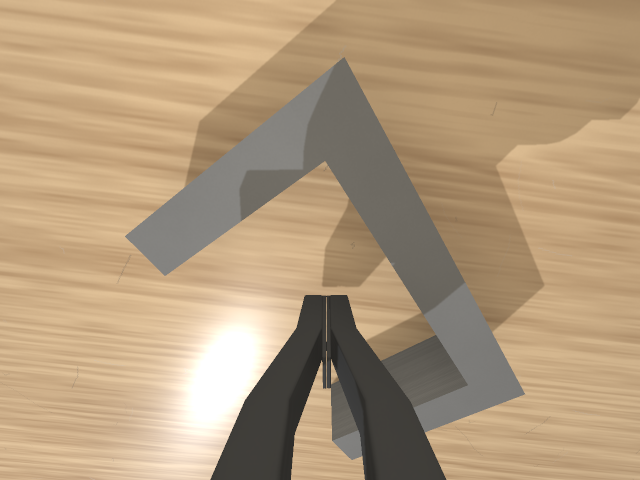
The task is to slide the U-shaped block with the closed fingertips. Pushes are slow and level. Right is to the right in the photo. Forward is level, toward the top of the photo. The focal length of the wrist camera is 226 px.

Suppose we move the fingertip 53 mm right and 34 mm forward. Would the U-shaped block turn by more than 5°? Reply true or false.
false

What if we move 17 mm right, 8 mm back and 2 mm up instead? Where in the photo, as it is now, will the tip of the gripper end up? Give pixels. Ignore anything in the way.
(358, 326)

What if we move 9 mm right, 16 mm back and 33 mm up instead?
(349, 396)

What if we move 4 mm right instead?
(334, 310)

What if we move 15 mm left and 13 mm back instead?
(298, 330)

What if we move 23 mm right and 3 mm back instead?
(371, 315)
